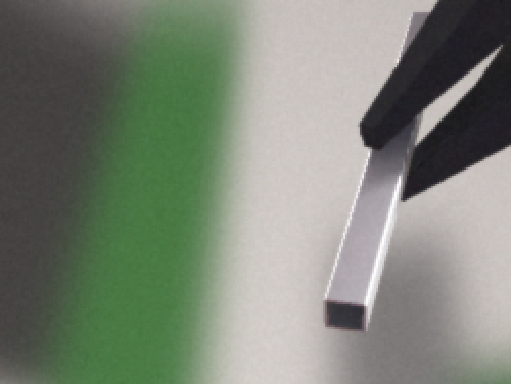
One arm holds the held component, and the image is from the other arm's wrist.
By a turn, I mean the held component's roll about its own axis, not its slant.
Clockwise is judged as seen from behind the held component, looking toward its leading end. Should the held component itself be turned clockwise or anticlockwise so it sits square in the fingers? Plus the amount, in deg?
clockwise, 21 degrees
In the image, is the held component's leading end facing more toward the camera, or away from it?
toward
